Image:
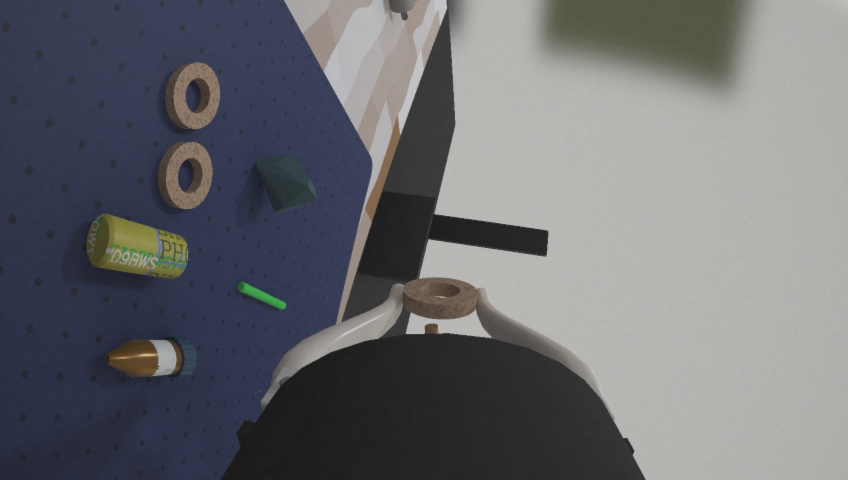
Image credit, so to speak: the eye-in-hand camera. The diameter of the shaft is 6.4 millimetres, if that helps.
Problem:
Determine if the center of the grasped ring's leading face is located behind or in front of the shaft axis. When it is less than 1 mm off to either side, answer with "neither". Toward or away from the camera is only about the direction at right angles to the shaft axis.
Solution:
In front
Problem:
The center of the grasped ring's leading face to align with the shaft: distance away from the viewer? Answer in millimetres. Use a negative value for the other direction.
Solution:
5.6
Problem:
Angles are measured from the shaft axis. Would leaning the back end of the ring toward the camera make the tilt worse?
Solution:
Yes
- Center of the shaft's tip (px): [431, 326]
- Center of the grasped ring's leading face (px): [439, 303]
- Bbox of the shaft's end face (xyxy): [424, 323, 437, 328]
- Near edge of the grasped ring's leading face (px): [441, 319]
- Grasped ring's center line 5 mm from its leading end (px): [440, 293]
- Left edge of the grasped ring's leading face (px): [402, 302]
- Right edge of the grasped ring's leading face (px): [475, 304]
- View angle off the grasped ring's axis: 67°
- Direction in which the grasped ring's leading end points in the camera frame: [-0.04, 0.97, 0.24]
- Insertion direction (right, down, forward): [0.10, 0.98, 0.19]
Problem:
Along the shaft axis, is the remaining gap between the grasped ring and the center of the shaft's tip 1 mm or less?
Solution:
No
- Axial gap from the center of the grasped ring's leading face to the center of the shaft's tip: 13.0 mm
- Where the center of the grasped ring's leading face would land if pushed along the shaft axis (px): [441, 329]
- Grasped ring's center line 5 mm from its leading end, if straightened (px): [438, 293]
